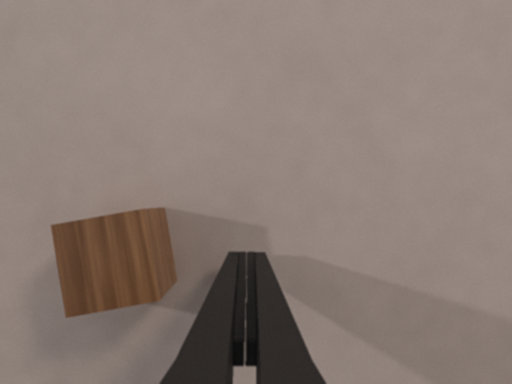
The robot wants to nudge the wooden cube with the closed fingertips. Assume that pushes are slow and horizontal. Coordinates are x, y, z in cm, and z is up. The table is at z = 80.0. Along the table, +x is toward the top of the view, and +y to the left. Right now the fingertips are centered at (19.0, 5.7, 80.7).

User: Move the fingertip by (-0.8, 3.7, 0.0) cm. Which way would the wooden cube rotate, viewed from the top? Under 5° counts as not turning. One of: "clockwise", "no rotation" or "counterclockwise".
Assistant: clockwise

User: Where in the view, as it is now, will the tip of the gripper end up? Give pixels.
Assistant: (122, 286)

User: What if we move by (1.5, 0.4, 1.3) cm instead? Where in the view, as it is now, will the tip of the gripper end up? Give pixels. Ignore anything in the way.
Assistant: (230, 210)
